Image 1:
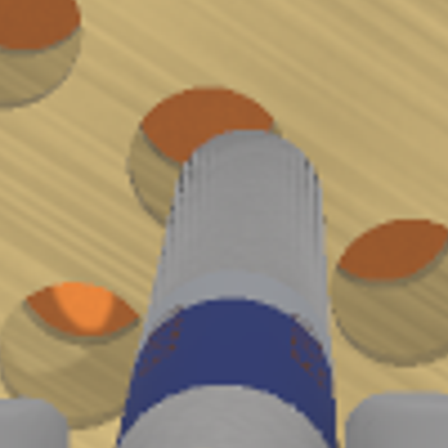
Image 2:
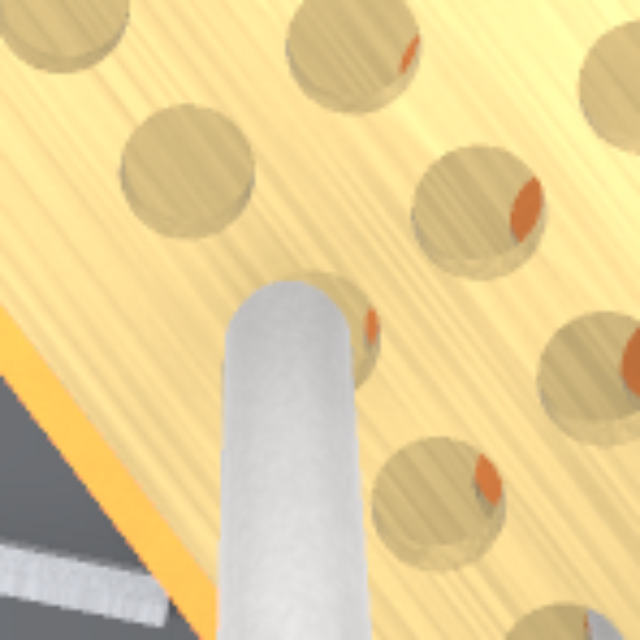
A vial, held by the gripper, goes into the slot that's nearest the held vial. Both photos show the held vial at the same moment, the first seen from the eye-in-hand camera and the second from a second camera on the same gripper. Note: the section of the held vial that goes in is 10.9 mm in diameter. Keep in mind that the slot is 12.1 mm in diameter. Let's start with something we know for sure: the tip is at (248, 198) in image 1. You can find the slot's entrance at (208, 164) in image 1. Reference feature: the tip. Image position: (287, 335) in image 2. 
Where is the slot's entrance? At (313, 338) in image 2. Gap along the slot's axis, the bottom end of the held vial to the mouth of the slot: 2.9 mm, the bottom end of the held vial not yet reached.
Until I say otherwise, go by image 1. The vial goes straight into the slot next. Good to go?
Not yet. Swing the vial's rear end 3° right, pivoting on its tip. Shift the vial 3 mm left and 2 mm toward the camera. Then push it straight in.
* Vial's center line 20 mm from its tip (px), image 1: (242, 276)
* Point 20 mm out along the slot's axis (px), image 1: (210, 245)
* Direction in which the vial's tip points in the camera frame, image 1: [0.02, -0.23, 0.97]
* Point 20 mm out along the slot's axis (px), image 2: (313, 556)
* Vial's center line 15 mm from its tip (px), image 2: (291, 503)
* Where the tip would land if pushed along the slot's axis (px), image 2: (287, 308)
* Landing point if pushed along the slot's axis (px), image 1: (247, 187)
